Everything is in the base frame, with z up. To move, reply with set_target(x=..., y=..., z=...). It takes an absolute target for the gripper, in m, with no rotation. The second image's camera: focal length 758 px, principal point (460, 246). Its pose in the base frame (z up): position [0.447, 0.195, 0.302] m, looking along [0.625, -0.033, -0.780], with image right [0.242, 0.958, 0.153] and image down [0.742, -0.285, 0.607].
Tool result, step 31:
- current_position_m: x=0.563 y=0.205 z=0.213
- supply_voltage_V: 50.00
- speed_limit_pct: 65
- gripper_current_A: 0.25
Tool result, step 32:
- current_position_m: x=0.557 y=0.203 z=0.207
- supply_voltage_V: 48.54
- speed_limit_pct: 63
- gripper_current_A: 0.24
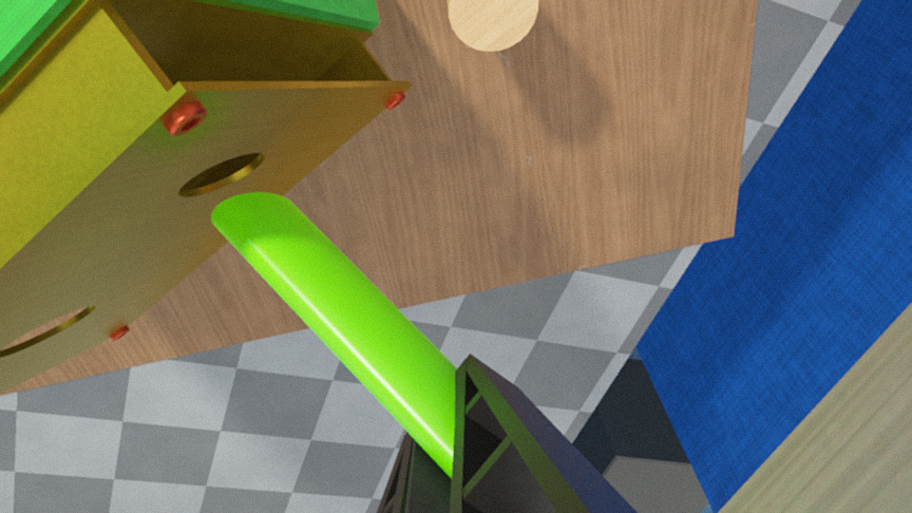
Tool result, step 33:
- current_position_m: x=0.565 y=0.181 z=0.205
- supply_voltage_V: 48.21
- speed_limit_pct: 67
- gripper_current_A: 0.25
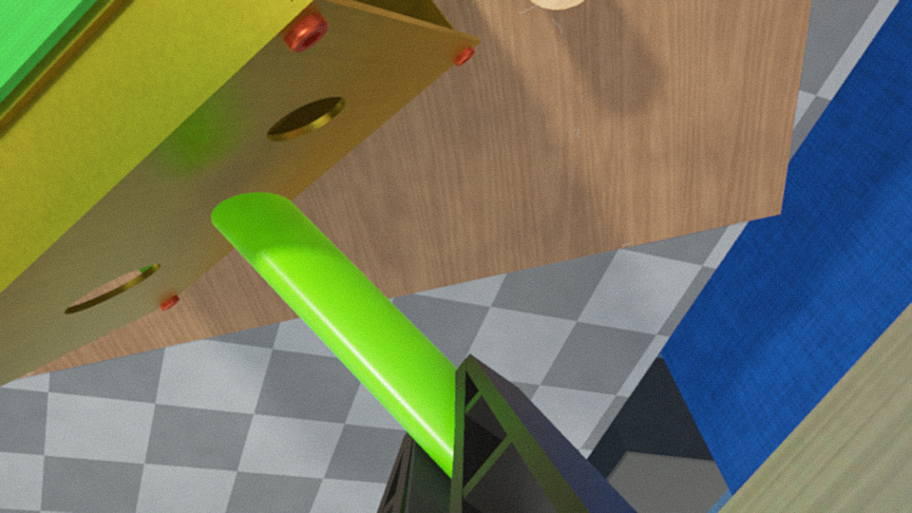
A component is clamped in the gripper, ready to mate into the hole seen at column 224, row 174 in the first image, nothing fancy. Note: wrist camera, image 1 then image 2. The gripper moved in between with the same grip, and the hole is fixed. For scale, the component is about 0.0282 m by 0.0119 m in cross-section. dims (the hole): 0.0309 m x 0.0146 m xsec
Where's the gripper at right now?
x=0.565 y=0.181 z=0.205
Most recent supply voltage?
48.21 V
